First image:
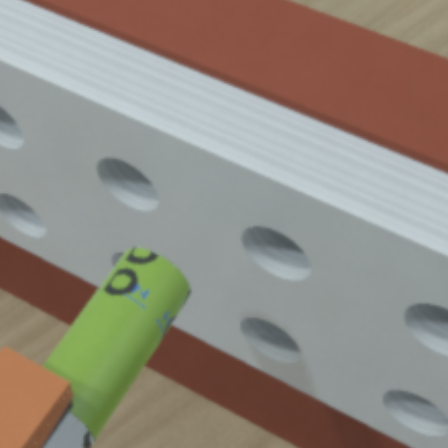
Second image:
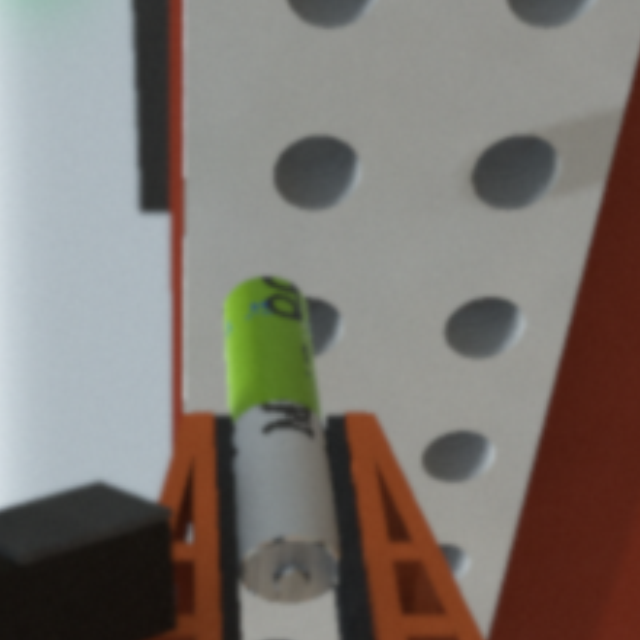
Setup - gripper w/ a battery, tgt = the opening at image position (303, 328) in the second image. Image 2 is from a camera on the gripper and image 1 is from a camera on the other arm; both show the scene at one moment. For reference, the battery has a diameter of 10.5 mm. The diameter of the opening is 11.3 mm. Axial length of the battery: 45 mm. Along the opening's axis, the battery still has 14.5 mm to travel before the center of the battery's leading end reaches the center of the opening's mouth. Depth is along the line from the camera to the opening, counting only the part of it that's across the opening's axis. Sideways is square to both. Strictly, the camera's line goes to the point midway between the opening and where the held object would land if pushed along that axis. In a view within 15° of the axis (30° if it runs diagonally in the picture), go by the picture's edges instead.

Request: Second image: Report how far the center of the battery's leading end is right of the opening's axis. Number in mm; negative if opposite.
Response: -4.9
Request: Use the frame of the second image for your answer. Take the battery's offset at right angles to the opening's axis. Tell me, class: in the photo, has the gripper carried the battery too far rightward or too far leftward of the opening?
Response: It has carried it too far leftward.
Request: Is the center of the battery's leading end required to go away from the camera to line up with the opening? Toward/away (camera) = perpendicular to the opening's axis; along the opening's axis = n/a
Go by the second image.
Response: Yes
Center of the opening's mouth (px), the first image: (127, 184)
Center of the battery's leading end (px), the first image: (158, 272)
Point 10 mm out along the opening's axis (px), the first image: (90, 231)
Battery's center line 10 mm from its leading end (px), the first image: (118, 331)
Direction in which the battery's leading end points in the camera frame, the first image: [0.49, -0.66, 0.57]
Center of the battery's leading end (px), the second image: (264, 308)
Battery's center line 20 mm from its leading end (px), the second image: (275, 415)
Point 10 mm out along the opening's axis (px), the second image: (309, 375)
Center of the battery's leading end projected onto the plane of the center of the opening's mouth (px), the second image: (258, 240)
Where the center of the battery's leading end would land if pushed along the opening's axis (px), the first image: (212, 196)
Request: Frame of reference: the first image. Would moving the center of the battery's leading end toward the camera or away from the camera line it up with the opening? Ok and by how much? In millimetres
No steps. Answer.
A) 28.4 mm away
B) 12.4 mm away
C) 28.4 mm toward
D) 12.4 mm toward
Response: B
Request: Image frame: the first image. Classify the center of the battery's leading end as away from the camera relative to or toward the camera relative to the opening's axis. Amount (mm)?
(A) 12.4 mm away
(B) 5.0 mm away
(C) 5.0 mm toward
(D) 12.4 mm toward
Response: D
